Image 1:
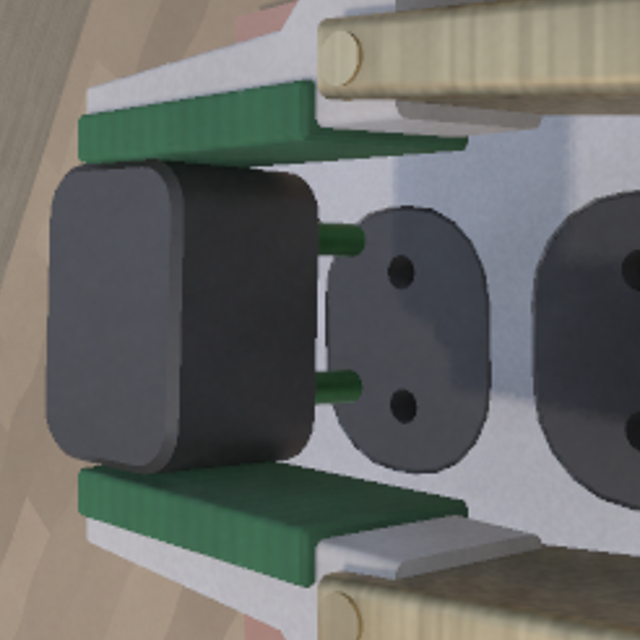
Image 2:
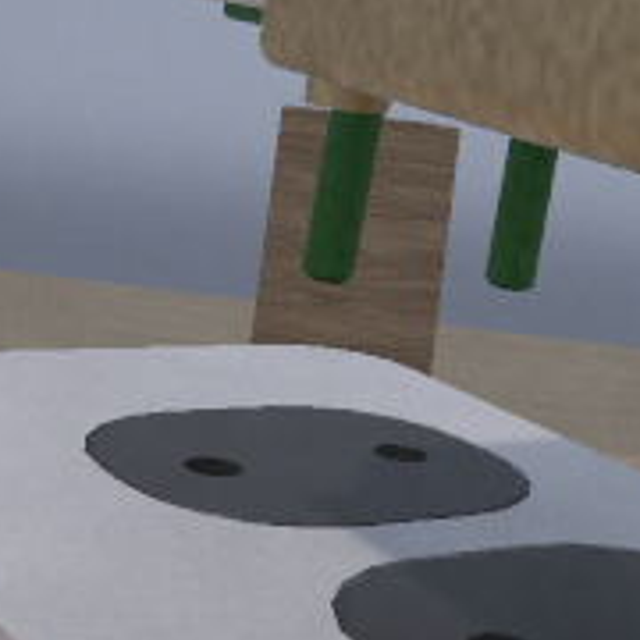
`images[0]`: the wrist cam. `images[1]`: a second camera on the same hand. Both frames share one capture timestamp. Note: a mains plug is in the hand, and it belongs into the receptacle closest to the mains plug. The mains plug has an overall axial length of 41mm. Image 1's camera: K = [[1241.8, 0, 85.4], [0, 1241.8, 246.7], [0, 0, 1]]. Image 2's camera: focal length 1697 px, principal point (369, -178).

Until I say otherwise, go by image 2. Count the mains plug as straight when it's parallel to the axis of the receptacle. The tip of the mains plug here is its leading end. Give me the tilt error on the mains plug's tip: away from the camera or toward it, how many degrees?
Away from the camera, 2°
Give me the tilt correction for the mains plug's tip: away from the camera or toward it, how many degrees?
Toward the camera, 2°
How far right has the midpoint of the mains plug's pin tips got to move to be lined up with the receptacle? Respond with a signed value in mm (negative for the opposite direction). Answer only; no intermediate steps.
-7
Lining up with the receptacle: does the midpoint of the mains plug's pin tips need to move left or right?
left
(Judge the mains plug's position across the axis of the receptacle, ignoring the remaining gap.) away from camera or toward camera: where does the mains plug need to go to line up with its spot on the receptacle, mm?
away from camera, 3 mm
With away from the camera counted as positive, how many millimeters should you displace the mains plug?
3 mm
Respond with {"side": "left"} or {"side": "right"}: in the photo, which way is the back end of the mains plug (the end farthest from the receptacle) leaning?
{"side": "right"}
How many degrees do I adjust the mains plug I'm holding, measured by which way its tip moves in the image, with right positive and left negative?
3°
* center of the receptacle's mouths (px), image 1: (402, 339)
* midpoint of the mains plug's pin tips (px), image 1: (353, 313)
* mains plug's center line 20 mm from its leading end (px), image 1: (243, 313)
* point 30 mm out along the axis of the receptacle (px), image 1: (241, 348)
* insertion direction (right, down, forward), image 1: [0.83, 0.00, 0.56]
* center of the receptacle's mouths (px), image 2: (310, 459)
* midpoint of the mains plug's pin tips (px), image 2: (420, 282)
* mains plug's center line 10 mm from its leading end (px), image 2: (442, 163)
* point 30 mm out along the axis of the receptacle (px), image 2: (356, 103)
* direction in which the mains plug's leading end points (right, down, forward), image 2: [-0.19, 0.98, -0.05]
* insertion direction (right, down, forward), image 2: [-0.13, 0.99, -0.09]
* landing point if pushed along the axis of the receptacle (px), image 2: (395, 480)
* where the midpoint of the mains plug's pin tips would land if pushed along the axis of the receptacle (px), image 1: (437, 309)
